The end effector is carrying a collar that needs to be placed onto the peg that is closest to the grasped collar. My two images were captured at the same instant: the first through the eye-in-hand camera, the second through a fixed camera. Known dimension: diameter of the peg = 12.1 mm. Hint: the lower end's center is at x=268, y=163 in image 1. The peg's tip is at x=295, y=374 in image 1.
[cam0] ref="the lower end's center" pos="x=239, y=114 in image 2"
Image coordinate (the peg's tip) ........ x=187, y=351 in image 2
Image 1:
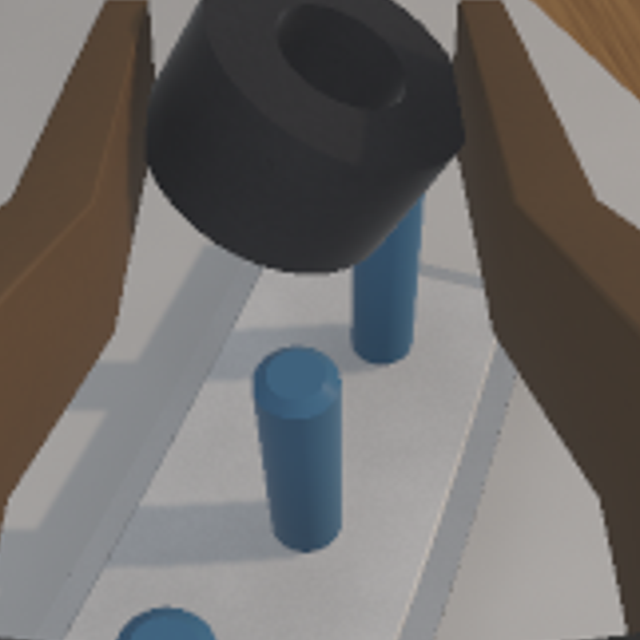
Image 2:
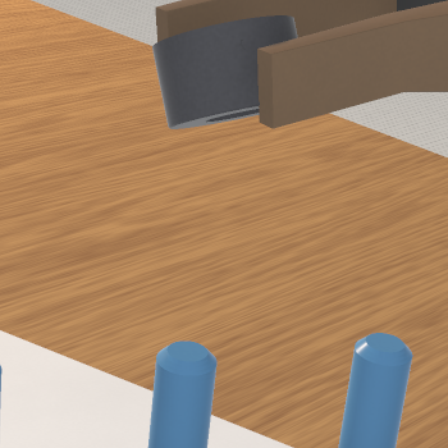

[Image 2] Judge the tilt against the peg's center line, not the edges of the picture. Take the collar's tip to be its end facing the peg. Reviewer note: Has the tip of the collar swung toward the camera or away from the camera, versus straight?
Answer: The tip has swung 22° toward the camera.
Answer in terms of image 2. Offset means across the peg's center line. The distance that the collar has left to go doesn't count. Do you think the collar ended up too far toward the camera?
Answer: No
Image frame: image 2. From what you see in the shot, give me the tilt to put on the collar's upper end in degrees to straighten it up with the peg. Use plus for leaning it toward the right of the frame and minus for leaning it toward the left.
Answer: 18°
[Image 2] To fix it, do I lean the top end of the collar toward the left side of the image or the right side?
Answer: Right side
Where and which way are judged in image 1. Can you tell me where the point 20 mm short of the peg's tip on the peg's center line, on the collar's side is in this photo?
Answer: x=289, y=290
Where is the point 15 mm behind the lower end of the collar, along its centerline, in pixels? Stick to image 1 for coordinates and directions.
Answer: x=340, y=57
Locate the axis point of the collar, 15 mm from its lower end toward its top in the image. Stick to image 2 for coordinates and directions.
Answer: x=223, y=35
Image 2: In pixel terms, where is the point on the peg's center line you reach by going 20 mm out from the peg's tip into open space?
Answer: x=197, y=260
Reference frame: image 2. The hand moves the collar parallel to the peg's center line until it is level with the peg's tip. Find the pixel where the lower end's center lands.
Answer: x=213, y=347
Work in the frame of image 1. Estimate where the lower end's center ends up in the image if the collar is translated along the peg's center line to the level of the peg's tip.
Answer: x=288, y=410
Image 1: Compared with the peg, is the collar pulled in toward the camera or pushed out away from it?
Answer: Pulled in
